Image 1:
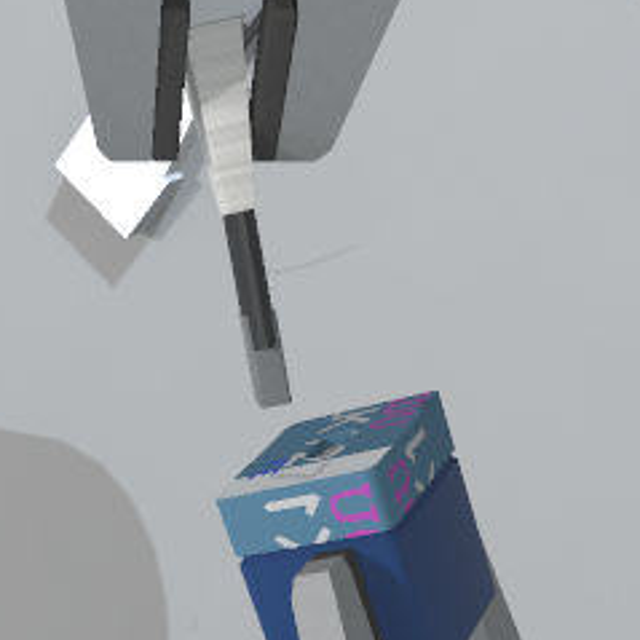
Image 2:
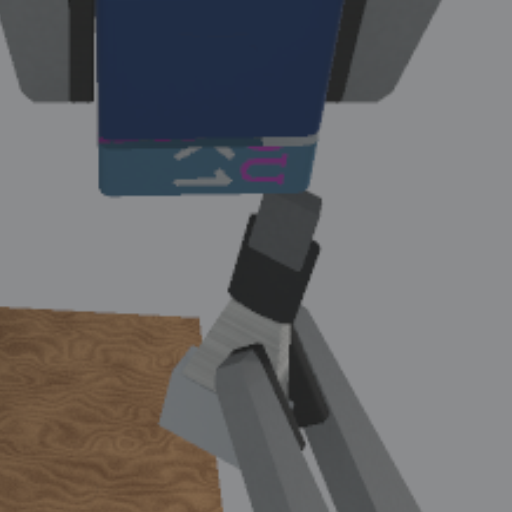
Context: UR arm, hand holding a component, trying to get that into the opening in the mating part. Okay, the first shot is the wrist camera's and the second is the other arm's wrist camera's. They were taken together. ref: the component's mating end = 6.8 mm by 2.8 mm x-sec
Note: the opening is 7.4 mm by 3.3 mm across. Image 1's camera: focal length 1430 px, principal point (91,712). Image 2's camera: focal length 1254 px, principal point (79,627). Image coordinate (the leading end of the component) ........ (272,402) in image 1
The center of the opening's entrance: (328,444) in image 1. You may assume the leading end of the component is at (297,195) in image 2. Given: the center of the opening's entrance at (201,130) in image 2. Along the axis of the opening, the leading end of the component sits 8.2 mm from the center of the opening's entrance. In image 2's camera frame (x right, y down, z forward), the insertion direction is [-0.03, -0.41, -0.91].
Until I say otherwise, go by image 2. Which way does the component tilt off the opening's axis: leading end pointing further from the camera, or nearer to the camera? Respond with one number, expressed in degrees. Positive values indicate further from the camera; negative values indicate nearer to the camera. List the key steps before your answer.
Leading end at (297,195)
30 mm back along its center line: (237,377)
If it were straight, that would be at (267,362)
The difference has a component of 20.2 px nearer to the camera
At about 6.34 px/mm, that's 20.2 / 6.34 = 3.2 mm
Its rear end leans asin(3.2 / 30) = 6° that way, so its leading end points further from the camera
Answer: 6
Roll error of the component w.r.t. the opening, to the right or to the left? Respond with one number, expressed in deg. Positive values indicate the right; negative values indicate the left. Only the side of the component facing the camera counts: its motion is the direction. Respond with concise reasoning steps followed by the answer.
Across its leading end, its midline runs from (270,182) to (324,208)
Matched to the opening, that would run from (267,192) to (326,198)
So it's rolled about 31° to the left
Answer: -31
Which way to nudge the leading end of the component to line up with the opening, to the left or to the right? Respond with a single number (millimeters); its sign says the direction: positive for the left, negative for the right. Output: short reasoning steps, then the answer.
Leading end at (297,195), opening at (201,130)
Gap along the axis ≈ 8.2 mm
Pushed straight in, it lands at (307,137)
Its miss has a component of 106.6 px to the right
Scale that way ≈ 9.69 px/mm
Offset = 106.6 / 9.69 = 11.0 mm
Answer: 11.0
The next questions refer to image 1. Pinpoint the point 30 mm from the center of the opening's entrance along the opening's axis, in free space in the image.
(231,142)
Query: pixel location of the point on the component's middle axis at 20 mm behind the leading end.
(231,175)
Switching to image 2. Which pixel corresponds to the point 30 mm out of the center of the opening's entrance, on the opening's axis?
(186,316)
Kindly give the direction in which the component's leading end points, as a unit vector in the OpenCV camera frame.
[0.11, -0.49, -0.87]
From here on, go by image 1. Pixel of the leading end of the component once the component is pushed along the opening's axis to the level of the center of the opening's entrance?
(300,483)
